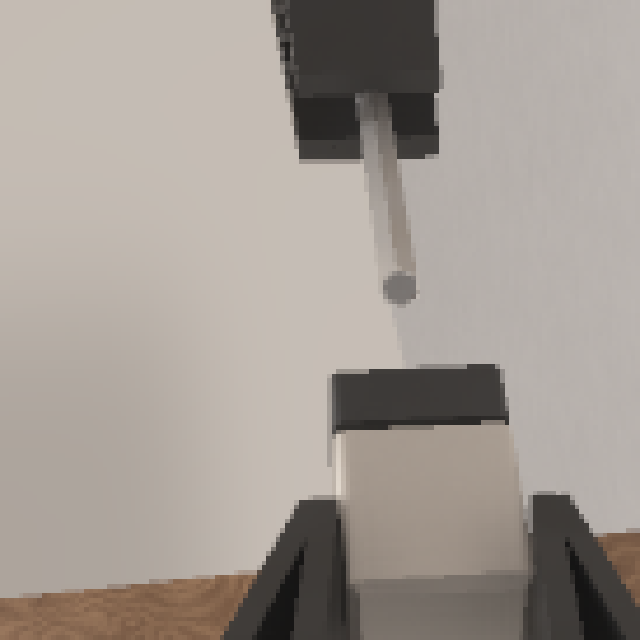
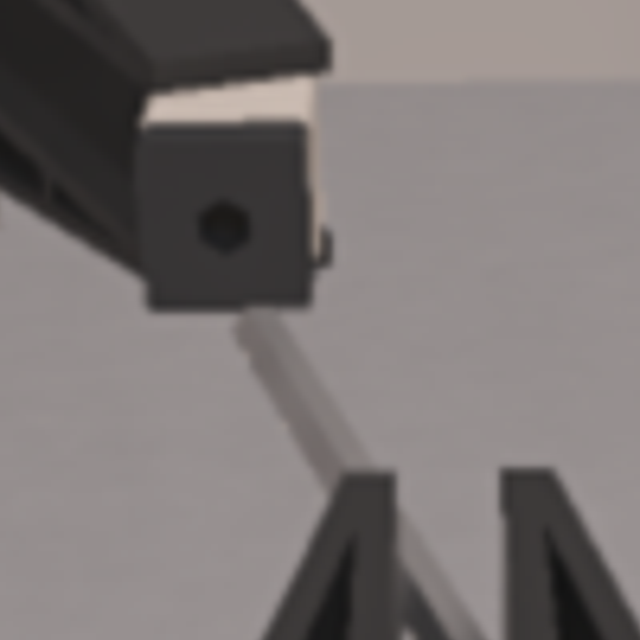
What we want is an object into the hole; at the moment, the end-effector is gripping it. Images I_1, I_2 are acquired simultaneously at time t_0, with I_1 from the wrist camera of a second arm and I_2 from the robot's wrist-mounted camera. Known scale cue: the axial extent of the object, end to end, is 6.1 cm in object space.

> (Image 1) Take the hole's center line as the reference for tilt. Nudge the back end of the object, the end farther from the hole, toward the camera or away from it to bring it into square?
Toward the camera

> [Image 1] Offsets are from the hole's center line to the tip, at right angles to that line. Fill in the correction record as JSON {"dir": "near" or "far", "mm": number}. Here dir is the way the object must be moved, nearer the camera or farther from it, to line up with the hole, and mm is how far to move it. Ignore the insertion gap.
{"dir": "near", "mm": 4}

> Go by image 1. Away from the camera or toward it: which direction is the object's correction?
Toward the camera.
